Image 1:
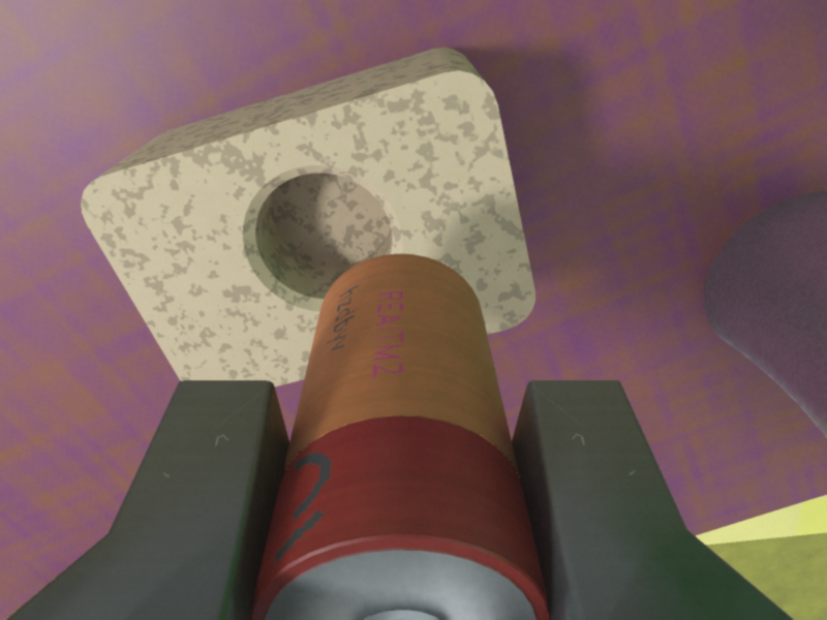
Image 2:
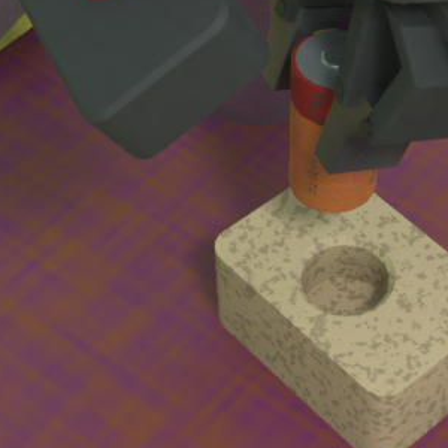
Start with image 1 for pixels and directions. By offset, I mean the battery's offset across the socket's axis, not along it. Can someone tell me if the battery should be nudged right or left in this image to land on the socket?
It should be nudged left.

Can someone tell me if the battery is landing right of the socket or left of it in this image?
It's landing right of it.

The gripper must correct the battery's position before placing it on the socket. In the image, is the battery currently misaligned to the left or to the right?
To the right
